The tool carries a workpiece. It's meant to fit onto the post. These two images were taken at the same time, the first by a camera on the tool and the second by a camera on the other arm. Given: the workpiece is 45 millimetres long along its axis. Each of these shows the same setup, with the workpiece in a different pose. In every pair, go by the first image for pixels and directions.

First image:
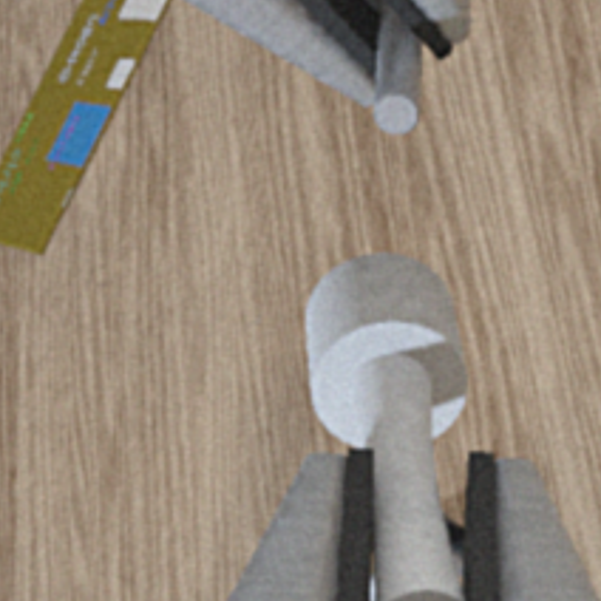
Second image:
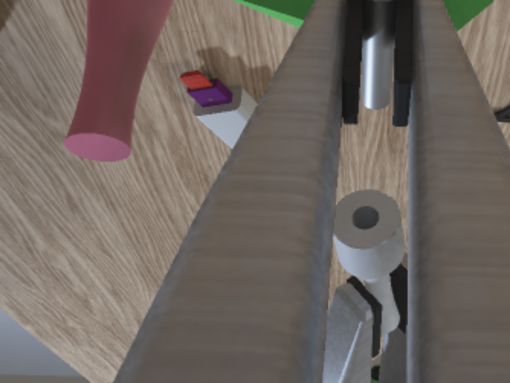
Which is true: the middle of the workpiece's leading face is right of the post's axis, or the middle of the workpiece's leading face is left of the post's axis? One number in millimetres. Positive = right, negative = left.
-0.6
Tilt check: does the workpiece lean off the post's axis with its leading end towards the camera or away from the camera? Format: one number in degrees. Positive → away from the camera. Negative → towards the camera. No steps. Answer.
3.5
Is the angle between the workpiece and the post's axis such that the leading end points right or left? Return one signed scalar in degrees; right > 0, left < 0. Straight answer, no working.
-6.2
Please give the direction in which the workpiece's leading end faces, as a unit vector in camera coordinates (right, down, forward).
[-0.11, -0.72, 0.68]
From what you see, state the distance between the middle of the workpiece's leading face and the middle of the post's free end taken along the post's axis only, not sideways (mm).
36.7 mm

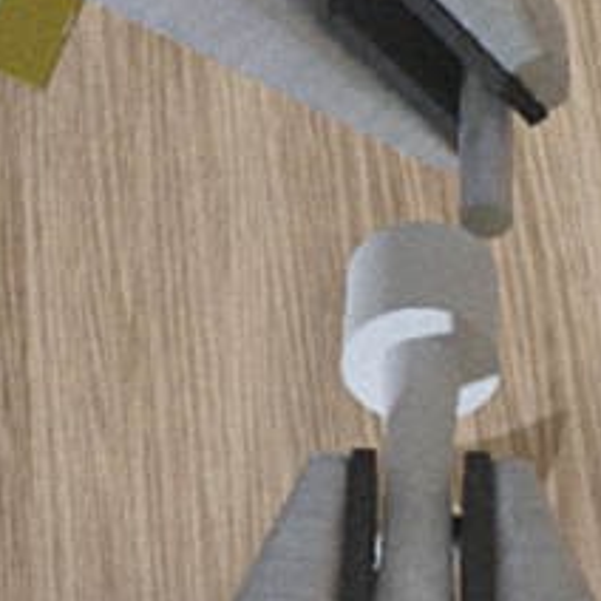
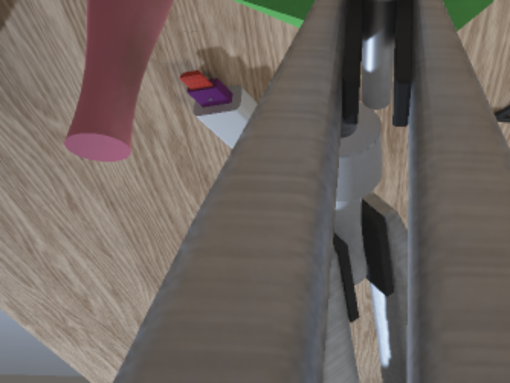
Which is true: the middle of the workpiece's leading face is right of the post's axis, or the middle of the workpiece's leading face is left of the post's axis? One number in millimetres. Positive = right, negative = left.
-6.1
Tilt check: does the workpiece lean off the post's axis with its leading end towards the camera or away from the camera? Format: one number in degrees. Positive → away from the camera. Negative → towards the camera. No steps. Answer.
3.8
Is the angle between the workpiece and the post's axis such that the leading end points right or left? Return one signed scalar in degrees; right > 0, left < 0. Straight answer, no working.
-0.1
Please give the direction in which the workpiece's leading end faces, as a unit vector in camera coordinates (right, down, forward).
[0.01, -0.83, 0.56]
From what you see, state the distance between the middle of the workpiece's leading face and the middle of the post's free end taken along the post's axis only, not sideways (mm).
5.3 mm

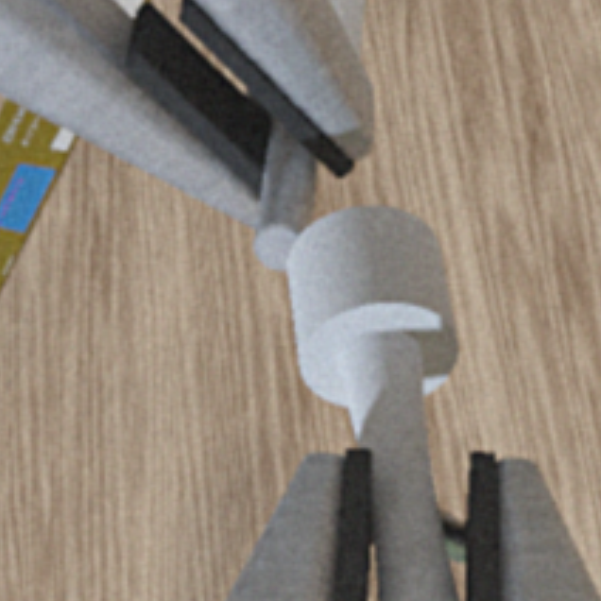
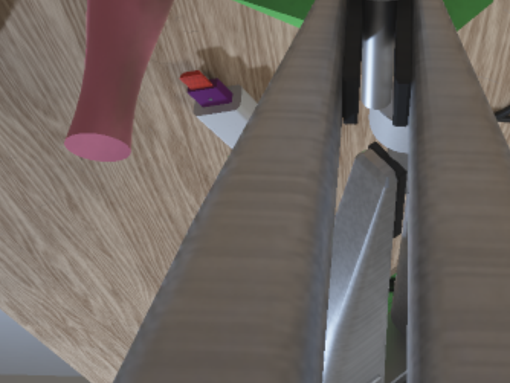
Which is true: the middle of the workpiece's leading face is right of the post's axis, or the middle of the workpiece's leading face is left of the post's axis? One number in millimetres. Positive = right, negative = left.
8.2
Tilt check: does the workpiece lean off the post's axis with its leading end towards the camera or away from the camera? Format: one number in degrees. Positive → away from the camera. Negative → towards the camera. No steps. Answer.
-11.8
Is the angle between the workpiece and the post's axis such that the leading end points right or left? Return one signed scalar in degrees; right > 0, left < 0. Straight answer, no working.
-10.4
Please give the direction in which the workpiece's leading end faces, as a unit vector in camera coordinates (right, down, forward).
[-0.14, -0.87, 0.47]
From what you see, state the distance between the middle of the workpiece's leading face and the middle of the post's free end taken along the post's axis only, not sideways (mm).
2.1 mm

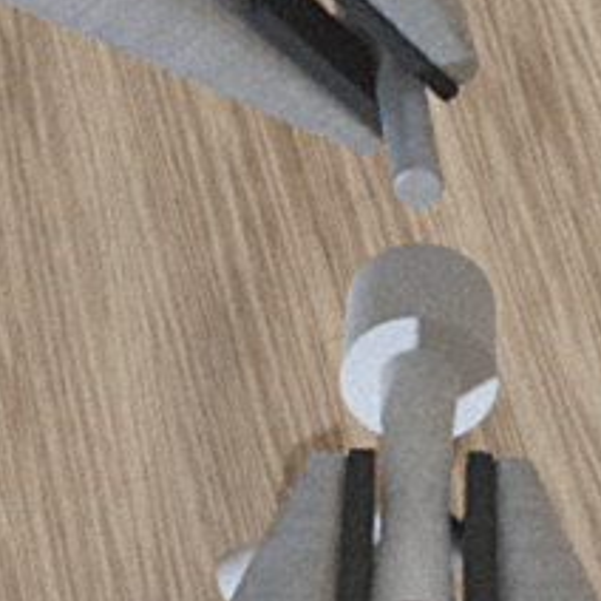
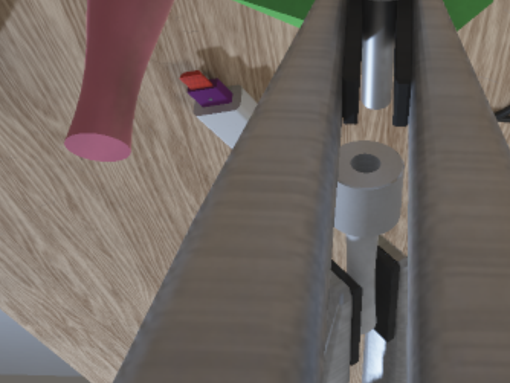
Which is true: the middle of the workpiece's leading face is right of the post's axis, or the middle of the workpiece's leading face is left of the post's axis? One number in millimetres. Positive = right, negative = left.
-1.9
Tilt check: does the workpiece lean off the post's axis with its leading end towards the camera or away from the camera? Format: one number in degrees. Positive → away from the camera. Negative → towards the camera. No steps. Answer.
9.8
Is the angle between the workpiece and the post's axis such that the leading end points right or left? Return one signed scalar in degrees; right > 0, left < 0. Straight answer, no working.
6.7
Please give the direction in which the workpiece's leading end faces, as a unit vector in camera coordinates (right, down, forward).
[0.01, -0.76, 0.65]
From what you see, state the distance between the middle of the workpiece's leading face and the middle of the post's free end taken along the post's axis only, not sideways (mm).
16.8 mm

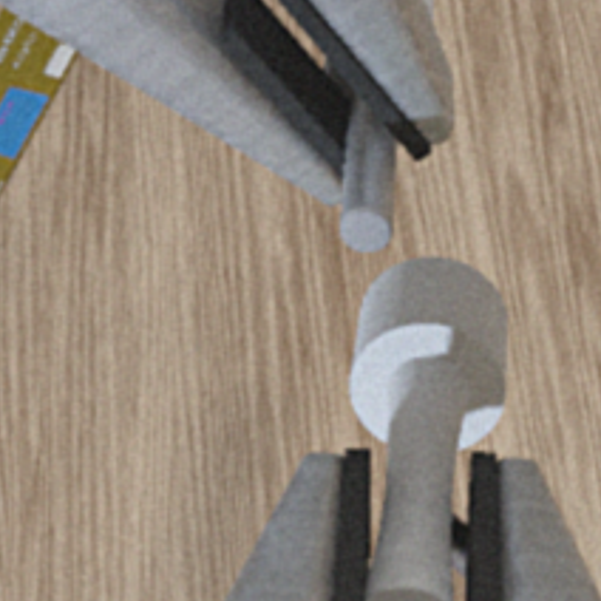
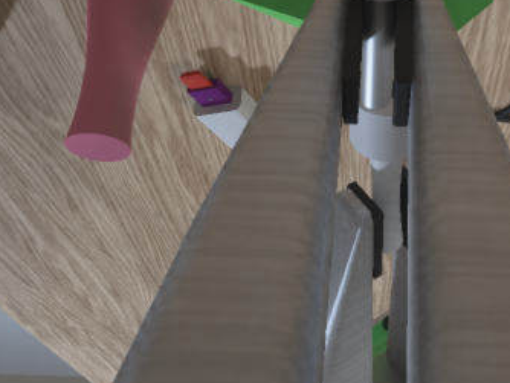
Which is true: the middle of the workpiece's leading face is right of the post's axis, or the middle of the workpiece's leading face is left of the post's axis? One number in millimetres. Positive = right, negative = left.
7.3
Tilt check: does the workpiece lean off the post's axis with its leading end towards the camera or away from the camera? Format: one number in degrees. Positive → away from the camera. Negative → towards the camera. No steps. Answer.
5.4
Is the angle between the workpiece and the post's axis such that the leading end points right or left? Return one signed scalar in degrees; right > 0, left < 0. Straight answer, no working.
2.3
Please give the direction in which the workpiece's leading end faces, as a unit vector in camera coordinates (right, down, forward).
[0.04, -0.71, 0.70]
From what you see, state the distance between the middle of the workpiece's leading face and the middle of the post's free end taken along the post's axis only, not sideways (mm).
6.3 mm

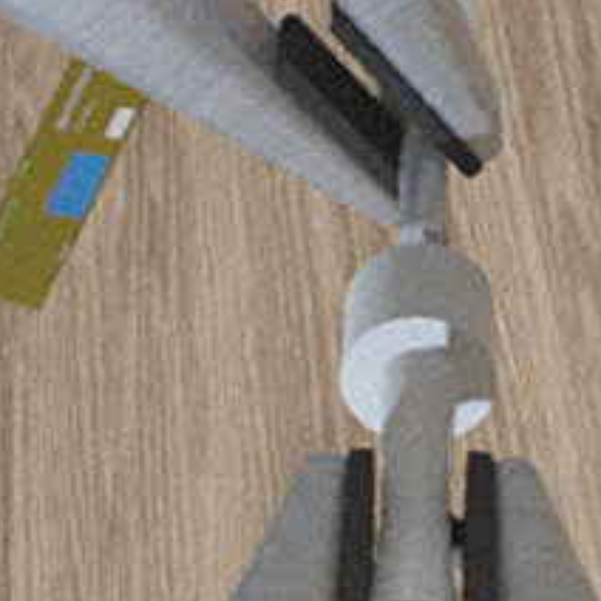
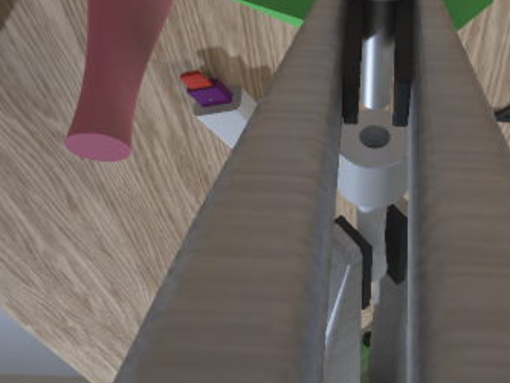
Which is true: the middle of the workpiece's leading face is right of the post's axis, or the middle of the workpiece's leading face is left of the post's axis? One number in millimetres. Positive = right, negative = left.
0.0
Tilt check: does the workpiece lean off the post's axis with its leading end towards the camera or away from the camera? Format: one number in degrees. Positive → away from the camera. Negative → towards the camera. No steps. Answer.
0.0
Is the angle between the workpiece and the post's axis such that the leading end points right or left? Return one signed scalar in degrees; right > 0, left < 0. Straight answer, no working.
0.0
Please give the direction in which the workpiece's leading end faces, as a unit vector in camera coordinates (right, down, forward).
[0.01, -0.76, 0.65]
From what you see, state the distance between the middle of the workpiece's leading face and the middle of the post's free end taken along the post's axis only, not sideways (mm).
10.1 mm
